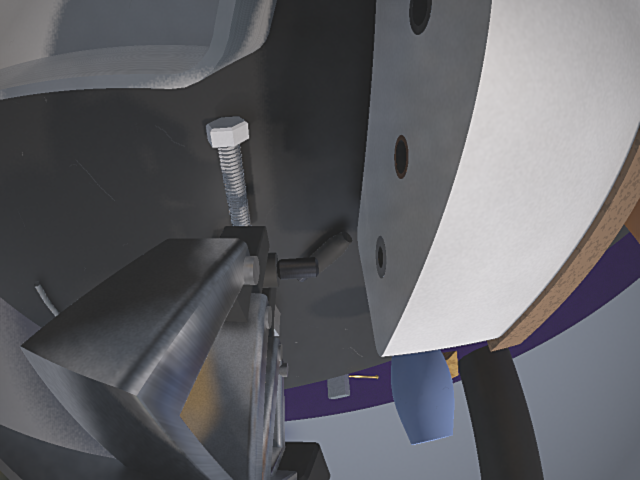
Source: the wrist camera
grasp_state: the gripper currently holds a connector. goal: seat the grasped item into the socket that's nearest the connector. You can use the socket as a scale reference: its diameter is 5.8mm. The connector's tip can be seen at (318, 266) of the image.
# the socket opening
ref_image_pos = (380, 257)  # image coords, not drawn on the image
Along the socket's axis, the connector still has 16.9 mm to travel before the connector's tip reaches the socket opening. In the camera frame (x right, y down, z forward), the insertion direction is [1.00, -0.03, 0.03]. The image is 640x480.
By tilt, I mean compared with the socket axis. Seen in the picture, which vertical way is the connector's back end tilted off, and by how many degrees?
Down, 2.6°

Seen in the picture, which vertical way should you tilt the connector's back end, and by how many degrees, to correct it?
Up, 2.6°

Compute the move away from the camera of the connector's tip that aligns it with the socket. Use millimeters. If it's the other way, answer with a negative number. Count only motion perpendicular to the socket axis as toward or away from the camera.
-1.7
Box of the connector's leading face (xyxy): [317, 259, 318, 273]
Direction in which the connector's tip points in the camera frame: [0.99, -0.07, 0.08]
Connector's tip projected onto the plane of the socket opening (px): (379, 264)
